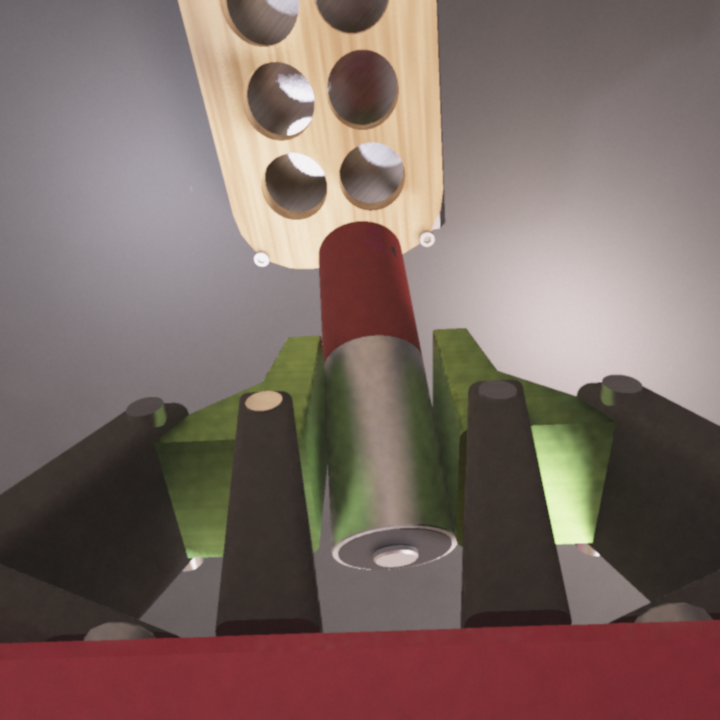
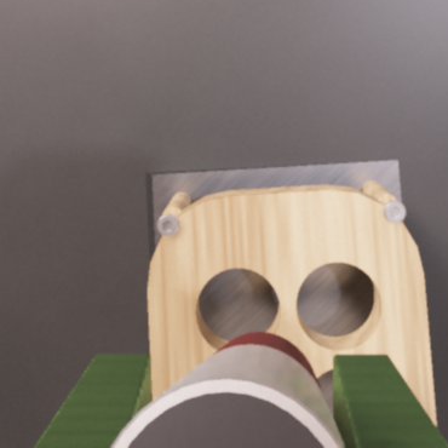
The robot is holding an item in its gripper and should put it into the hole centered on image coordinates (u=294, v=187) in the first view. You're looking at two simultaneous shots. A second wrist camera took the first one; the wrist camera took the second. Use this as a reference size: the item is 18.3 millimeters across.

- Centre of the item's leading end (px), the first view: (359, 254)
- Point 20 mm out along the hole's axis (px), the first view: (287, 209)
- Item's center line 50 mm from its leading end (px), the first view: (384, 457)
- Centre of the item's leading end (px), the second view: (260, 397)
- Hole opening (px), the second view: (338, 306)
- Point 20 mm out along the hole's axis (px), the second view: (352, 342)
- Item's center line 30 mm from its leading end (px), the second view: (251, 435)
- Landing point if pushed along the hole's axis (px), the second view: (257, 294)
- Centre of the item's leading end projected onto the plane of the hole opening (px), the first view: (357, 192)

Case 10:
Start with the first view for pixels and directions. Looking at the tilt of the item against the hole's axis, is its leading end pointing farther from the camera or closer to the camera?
Closer

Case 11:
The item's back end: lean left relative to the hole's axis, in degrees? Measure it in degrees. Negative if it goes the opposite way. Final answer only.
-7

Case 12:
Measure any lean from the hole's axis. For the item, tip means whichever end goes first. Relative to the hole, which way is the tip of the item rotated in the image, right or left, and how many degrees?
Left, 7 degrees

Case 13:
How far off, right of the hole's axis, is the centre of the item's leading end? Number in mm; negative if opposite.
+18

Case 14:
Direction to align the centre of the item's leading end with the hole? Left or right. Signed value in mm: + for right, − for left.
-18

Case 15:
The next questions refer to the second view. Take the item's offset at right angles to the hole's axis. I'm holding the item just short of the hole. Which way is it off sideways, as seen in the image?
Left.

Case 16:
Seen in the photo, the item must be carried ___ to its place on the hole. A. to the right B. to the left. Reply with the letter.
A

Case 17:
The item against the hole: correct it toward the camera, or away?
away
